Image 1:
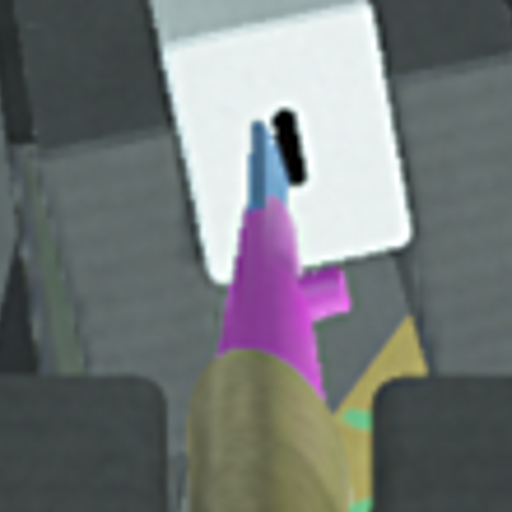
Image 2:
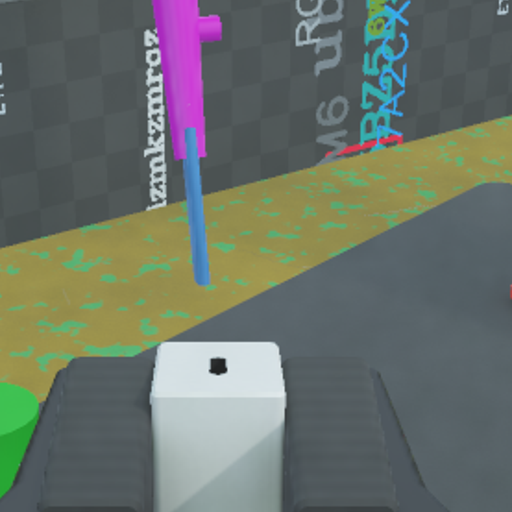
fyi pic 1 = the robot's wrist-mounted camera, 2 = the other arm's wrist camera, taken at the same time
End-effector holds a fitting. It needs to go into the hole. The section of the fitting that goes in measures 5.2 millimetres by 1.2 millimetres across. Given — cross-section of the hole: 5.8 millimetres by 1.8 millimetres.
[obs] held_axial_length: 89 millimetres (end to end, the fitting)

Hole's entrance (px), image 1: (289, 148)
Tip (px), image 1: (268, 156)
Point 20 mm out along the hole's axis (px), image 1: (331, 293)
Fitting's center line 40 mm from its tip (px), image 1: (269, 420)
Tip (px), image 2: (202, 282)
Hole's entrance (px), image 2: (218, 365)
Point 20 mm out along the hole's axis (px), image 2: (218, 171)
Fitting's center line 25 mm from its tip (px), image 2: (178, 32)
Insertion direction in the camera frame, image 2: [0.00, 0.94, 0.35]
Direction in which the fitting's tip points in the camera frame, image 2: [0.09, 0.97, 0.23]
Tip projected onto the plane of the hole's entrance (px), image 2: (202, 355)
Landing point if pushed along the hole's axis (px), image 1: (254, 103)
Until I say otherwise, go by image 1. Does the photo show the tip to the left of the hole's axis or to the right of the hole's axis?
Left
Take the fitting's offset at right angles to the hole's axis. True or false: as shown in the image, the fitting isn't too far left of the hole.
False
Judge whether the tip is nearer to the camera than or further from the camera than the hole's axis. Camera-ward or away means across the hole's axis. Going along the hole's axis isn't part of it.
Nearer
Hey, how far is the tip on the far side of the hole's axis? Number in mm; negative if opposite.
-3.6
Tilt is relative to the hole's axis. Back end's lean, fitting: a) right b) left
b
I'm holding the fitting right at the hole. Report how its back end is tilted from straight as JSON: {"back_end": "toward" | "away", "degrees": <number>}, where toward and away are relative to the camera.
{"back_end": "toward", "degrees": 7.7}
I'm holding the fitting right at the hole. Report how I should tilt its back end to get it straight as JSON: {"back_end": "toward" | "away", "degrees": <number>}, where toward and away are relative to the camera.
{"back_end": "away", "degrees": 7.7}
